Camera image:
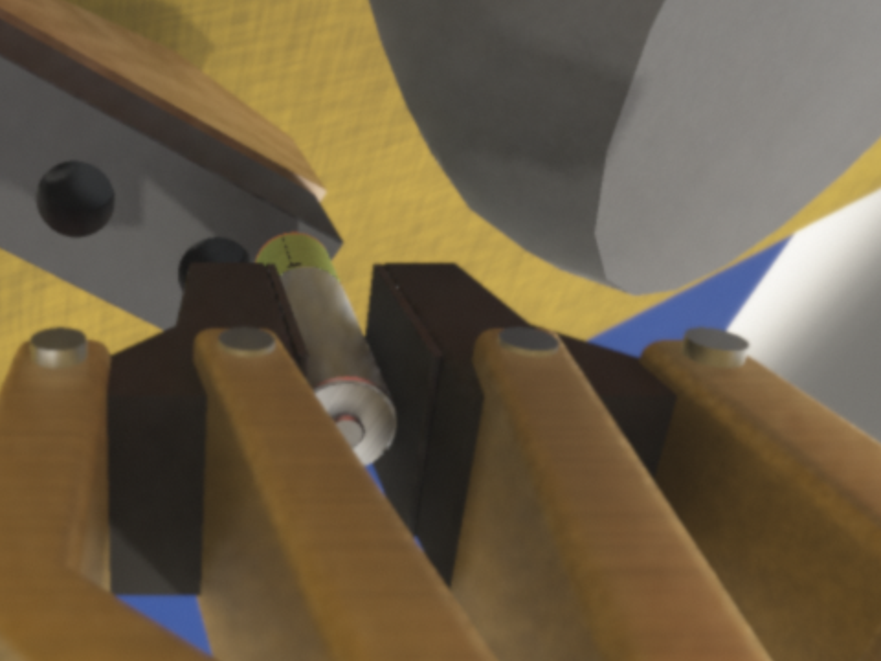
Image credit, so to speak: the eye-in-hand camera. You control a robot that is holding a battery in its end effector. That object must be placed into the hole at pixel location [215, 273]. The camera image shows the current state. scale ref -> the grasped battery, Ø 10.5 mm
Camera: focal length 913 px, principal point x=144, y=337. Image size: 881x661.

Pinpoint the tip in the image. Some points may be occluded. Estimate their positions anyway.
x=291, y=267
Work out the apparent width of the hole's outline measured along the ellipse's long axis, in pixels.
77 px
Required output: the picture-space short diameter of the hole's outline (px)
71 px
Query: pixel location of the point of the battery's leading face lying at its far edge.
x=300, y=299
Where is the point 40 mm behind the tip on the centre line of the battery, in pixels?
x=337, y=407
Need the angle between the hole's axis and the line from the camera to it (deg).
21°
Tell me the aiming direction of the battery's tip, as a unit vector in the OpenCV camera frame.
[0.03, -0.42, 0.91]
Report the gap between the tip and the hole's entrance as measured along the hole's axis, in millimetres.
8 mm
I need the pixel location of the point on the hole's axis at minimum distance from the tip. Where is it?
x=219, y=293
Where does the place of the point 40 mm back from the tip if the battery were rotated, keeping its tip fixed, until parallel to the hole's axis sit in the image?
x=350, y=408
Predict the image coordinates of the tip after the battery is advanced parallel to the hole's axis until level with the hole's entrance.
x=283, y=248
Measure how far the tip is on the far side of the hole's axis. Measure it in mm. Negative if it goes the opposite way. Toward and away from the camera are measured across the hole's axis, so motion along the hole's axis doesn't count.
-1
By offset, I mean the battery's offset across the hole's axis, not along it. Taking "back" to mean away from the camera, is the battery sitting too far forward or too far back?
too far forward
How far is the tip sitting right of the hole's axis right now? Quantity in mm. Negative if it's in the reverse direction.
11
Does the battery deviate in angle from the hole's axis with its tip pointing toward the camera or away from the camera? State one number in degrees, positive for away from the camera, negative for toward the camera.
1
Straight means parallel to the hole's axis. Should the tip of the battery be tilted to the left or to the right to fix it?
The tip should be tilted to the left.
